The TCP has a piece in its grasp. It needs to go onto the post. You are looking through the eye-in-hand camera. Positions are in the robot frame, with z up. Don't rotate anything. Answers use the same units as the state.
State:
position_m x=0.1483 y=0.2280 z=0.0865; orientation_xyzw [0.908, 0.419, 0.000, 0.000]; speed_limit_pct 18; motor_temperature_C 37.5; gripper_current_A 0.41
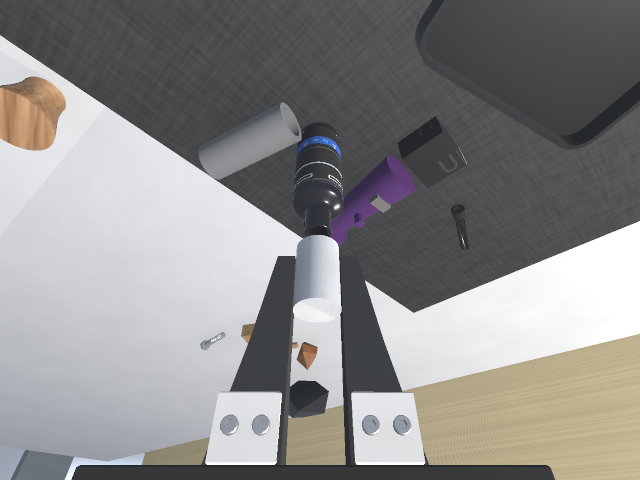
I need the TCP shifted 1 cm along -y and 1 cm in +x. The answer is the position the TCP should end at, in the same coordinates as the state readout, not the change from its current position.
x=0.1583 y=0.2180 z=0.0865
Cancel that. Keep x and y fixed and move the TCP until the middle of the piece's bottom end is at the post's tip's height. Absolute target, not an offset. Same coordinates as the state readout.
x=0.1483 y=0.2280 z=0.0785
